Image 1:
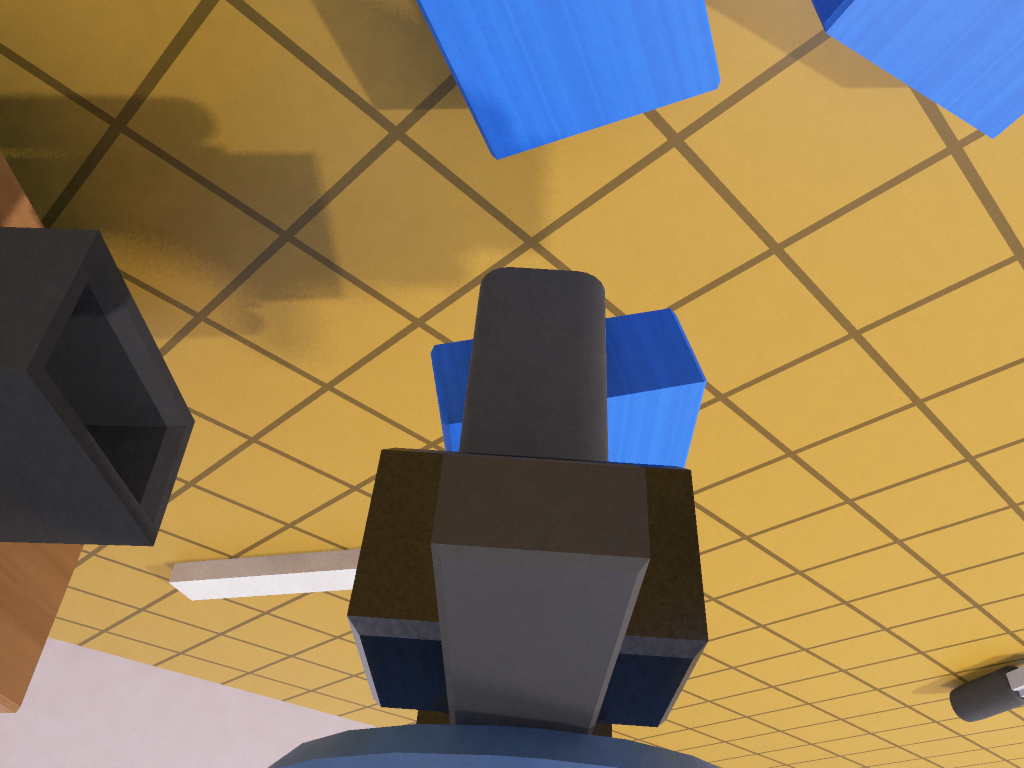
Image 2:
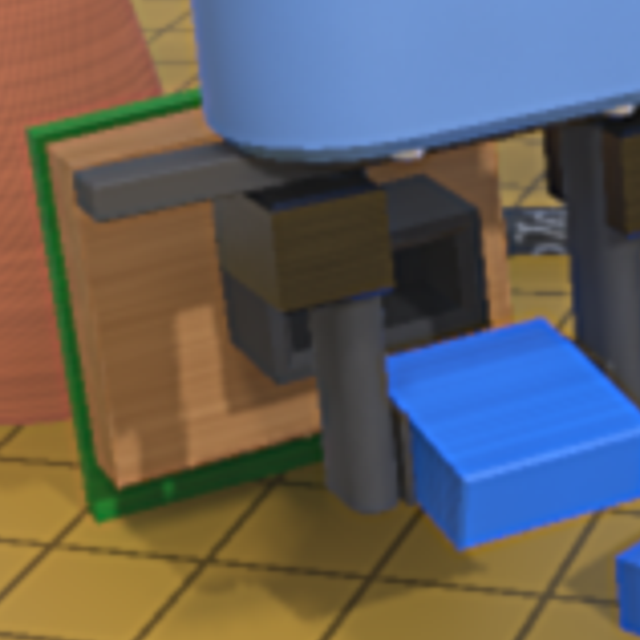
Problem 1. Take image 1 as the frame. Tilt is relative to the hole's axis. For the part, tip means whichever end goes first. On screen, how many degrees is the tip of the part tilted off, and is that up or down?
11°, down
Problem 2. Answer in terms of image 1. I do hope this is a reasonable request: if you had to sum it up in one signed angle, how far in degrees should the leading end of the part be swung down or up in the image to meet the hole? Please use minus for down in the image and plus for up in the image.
+11°
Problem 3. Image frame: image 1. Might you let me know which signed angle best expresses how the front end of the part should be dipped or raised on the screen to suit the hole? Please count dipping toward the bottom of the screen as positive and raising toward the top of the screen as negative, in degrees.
-11°
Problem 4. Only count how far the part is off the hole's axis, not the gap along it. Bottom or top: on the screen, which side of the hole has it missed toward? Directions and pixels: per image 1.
bottom
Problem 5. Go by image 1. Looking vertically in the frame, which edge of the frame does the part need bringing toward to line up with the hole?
The top edge
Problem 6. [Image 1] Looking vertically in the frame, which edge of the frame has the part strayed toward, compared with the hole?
The bottom edge
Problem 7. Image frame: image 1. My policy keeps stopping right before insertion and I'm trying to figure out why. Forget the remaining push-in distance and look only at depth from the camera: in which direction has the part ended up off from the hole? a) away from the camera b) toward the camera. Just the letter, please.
a
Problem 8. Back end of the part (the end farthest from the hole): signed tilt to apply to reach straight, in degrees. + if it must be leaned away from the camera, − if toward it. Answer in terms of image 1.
-5°
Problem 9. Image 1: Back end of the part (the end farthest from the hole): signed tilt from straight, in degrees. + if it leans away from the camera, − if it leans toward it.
5°
